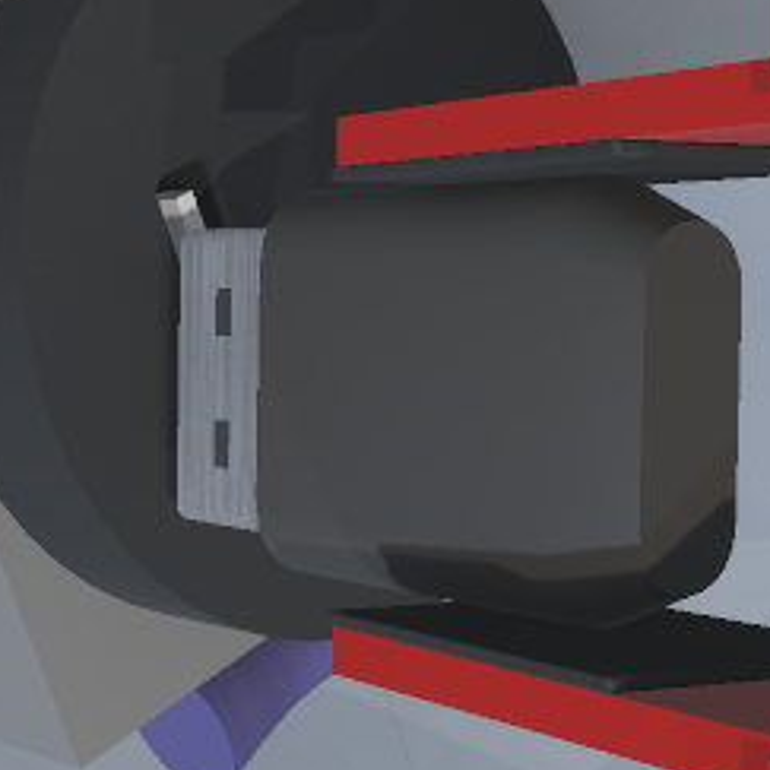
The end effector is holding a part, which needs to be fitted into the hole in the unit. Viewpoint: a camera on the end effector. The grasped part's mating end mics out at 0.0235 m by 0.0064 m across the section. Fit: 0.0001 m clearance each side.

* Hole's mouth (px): [225, 296]
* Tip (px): [208, 374]
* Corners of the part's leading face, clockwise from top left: [179, 229], [242, 230], [237, 515], [174, 519]
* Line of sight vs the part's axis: 39°
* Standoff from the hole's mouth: 3.9 mm
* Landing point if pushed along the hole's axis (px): [177, 372]

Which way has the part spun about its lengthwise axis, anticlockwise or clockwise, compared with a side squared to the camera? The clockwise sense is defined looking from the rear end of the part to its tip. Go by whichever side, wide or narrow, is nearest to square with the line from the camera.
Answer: Anticlockwise

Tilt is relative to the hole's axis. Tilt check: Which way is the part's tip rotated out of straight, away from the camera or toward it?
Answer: The tip is rotated 2° away from the camera.

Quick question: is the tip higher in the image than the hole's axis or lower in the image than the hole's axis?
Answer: Lower

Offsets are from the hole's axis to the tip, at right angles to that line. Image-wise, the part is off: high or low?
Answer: Low

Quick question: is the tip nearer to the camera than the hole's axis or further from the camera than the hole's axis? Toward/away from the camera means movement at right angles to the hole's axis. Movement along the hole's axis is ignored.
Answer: Nearer

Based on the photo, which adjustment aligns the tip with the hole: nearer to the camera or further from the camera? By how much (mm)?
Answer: 5.0 mm further

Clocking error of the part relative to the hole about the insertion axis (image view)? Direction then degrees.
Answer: CW 25 deg

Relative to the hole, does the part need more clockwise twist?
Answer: No.

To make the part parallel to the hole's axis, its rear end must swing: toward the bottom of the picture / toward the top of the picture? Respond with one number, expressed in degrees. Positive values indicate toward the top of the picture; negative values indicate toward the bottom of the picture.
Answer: 1
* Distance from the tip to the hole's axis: 8.2 mm
